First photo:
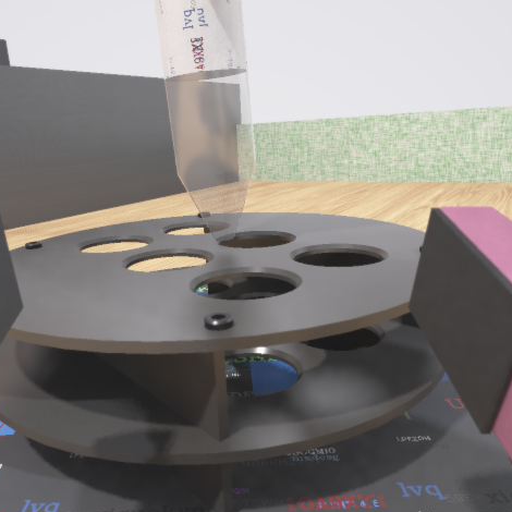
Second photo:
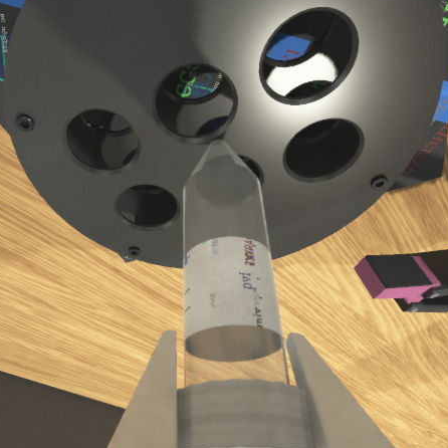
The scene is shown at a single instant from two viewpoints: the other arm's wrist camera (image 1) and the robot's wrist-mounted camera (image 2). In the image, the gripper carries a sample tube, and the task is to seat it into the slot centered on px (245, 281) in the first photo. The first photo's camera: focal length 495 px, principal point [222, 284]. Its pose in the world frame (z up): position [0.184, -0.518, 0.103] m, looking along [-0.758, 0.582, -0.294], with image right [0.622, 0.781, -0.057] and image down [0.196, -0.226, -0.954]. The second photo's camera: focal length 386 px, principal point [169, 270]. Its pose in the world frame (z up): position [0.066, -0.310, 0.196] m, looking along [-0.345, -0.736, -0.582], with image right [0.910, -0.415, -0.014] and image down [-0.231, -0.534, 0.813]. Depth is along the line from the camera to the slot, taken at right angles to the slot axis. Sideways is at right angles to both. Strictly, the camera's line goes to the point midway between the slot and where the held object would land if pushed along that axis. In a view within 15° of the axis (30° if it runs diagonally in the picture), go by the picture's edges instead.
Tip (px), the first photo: [224, 238]
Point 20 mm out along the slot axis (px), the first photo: [241, 212]
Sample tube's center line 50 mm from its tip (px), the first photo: [208, 96]
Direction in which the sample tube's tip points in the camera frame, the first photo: [0.11, 0.95, 0.30]
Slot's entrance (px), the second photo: [322, 152]
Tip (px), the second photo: [218, 146]
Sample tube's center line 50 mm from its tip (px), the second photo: [225, 246]
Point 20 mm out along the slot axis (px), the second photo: [333, 185]
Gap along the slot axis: 3.6 mm
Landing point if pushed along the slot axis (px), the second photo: [217, 141]
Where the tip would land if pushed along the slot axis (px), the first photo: [225, 248]
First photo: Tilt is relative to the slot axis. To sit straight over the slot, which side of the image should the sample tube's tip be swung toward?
Left
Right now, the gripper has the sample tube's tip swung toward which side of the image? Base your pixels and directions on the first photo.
Right
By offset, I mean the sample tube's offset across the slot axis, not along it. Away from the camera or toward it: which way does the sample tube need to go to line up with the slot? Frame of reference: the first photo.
toward
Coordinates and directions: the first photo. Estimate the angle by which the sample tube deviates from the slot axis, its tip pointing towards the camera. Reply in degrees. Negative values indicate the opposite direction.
-1
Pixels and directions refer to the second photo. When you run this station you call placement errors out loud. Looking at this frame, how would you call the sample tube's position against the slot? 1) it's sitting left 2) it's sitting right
1
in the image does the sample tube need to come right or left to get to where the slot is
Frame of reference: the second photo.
right
